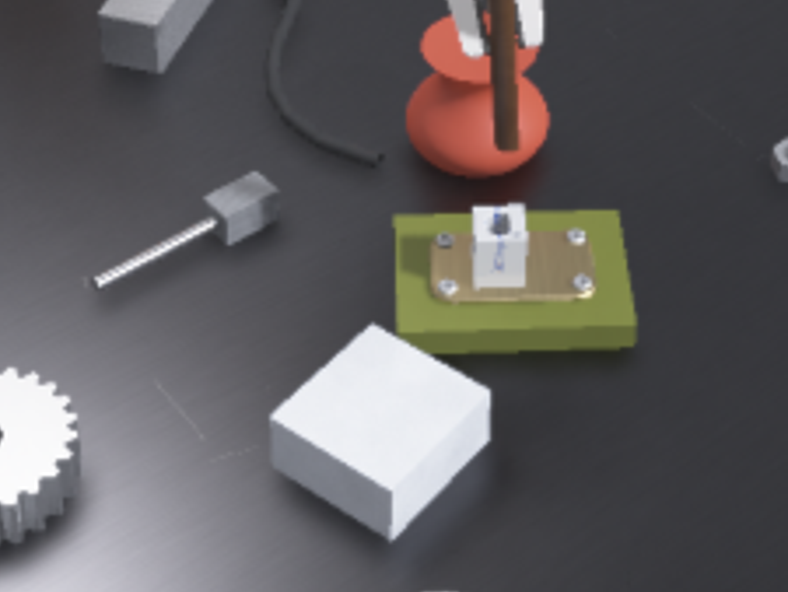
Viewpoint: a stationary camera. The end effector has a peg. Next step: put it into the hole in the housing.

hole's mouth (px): [500, 223]
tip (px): [509, 143]
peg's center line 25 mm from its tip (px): [507, 84]
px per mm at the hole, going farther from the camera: 2.0
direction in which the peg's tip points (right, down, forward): [0.00, 0.81, 0.58]
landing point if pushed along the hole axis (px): [506, 217]

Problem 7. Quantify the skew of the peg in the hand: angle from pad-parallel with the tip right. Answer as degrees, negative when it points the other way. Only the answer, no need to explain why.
-7

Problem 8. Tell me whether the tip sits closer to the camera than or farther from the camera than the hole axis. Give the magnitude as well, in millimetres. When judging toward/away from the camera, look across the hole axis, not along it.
2.8 mm farther

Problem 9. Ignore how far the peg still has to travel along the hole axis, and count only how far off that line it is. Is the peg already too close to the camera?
No

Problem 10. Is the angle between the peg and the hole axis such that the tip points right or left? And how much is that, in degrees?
4° right

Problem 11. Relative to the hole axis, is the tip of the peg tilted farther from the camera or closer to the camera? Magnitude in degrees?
0°

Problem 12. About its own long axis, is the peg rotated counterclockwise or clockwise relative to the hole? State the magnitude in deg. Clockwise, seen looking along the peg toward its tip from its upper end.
Unclear from this view: somewhere between 5° clockwise and 34° counterclockwise. A closer look or another angle would help.
